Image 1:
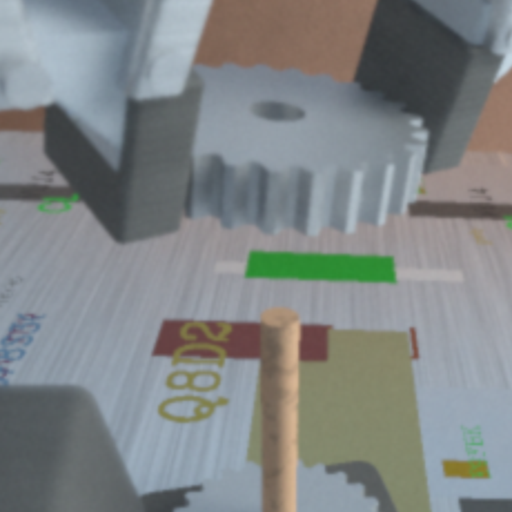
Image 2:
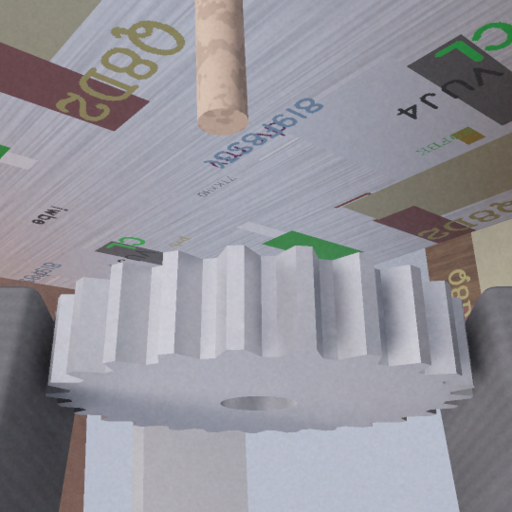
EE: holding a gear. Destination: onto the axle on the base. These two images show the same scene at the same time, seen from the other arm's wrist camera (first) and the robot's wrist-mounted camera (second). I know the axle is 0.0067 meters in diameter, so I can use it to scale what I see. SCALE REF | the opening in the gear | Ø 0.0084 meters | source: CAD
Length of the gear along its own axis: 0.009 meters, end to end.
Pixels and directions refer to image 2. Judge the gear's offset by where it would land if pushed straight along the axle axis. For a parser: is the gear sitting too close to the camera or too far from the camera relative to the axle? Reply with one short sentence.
It is too close to the camera.

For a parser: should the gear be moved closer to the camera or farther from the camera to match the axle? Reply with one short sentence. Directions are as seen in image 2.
It should be moved farther from the camera.

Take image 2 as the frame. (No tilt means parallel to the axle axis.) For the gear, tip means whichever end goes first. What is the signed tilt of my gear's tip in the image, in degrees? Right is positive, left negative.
2°

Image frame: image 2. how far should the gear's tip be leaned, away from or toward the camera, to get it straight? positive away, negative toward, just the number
-4°

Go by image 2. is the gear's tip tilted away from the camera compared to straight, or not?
yes

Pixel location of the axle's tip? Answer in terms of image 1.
(279, 316)

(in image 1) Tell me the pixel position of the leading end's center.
(272, 168)

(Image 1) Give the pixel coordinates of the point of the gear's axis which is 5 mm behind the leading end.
(274, 136)

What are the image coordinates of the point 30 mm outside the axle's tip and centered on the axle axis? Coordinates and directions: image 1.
(280, 147)

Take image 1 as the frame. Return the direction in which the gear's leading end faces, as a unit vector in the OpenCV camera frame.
[-0.13, 0.82, 0.56]

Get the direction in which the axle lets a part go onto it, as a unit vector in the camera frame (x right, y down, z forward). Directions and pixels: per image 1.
[-0.05, 0.84, 0.54]

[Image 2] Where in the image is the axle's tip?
(222, 122)

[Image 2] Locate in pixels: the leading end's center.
(258, 326)

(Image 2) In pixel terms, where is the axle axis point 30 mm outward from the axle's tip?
(230, 347)

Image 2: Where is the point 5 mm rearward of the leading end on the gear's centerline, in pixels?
(258, 369)

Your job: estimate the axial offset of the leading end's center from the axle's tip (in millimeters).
28.1 mm

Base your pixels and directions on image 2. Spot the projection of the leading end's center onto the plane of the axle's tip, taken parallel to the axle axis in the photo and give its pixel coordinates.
(247, 112)

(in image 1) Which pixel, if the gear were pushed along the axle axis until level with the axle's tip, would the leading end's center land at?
(272, 327)

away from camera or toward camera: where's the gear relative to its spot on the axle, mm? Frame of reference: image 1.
toward camera, 3.7 mm

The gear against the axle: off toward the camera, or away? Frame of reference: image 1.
toward the camera
